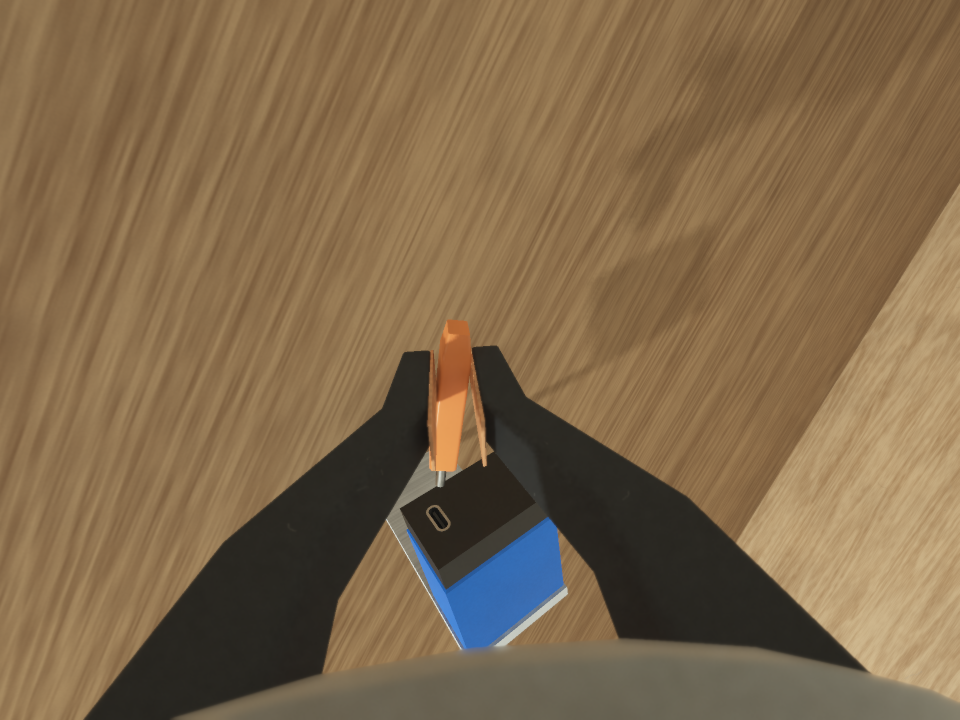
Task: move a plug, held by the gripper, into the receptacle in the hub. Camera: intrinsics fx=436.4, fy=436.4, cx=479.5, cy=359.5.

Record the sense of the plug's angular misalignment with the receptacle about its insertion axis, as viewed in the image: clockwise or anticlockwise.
clockwise

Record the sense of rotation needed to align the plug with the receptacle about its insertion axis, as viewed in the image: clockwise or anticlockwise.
anticlockwise

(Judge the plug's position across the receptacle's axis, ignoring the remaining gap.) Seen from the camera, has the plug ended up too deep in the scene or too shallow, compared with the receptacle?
Too deep

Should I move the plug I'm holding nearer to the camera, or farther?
I should move it nearer.

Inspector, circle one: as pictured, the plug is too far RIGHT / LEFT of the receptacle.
Right

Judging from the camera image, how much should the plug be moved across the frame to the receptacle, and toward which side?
3.9 mm toward the left

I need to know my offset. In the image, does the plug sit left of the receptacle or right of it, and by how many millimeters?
Right of it, 3.9 mm

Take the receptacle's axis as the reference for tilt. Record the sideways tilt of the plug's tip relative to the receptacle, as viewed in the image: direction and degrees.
Left, 18°

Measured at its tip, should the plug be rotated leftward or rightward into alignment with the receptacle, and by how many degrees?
Rightward, 18°
